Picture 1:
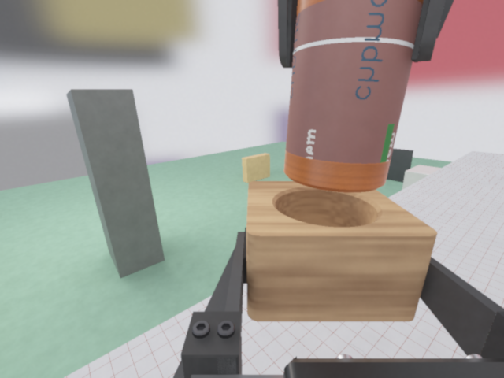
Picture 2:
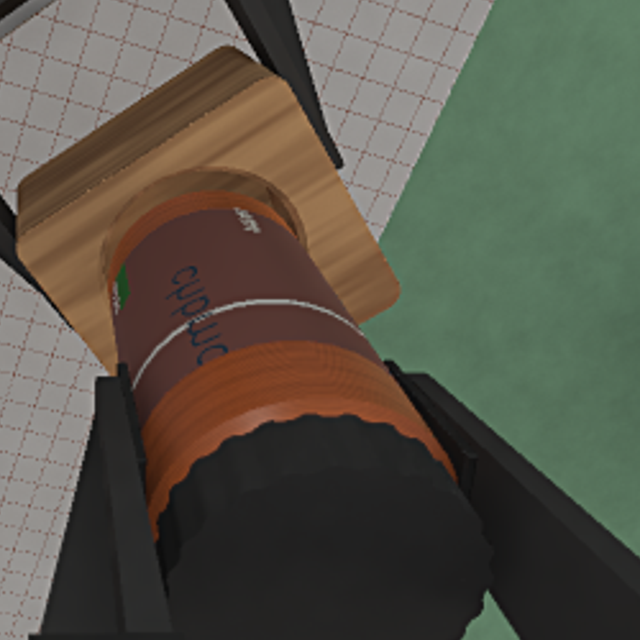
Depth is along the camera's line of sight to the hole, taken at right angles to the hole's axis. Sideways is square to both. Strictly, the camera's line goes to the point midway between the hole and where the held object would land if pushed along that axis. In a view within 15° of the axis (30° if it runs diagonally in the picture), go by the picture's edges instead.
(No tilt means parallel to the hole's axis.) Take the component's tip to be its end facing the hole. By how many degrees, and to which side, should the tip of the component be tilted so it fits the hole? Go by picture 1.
2° to the right

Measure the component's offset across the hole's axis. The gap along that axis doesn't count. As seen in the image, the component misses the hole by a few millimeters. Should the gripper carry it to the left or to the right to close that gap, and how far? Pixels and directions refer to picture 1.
To the left, 2 mm

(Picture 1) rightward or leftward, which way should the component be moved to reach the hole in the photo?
leftward

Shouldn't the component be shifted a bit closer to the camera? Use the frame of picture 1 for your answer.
No
